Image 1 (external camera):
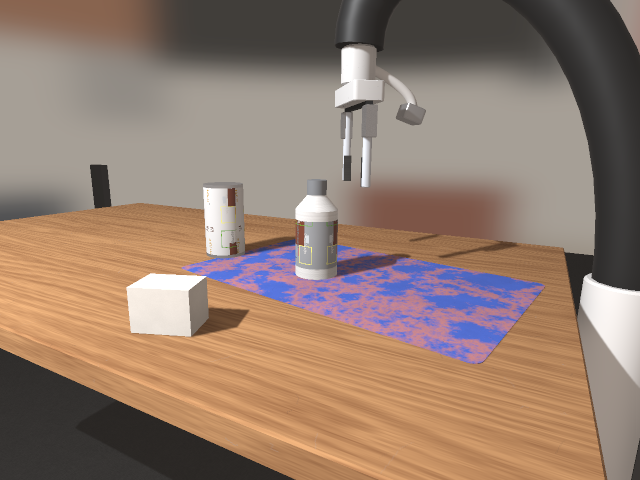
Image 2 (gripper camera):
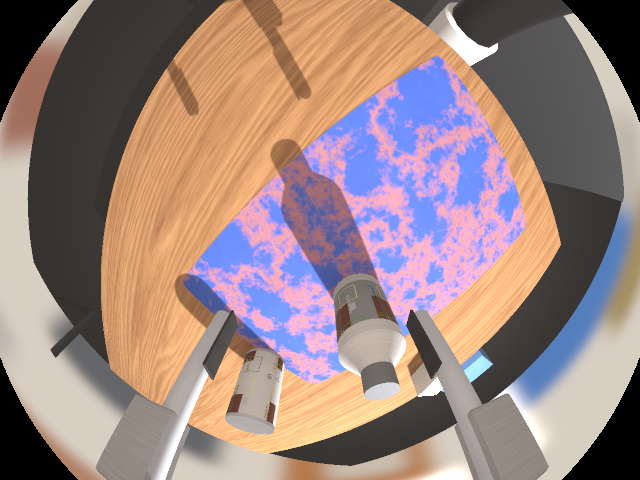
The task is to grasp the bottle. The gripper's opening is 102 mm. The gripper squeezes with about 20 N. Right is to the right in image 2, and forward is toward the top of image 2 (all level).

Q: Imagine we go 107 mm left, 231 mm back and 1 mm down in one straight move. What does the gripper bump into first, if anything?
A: The bottle
